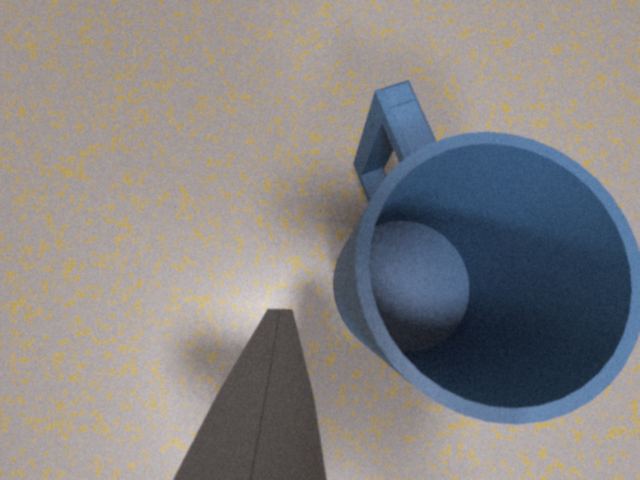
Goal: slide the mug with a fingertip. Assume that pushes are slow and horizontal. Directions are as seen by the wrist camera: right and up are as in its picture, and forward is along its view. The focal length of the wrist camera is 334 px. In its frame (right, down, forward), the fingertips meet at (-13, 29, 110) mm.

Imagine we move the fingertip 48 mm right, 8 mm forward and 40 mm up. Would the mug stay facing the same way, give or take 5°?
No

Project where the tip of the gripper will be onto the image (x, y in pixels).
(418, 207)

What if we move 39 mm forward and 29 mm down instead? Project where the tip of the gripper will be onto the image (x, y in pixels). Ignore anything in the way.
(291, 369)

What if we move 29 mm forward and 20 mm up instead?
(289, 260)
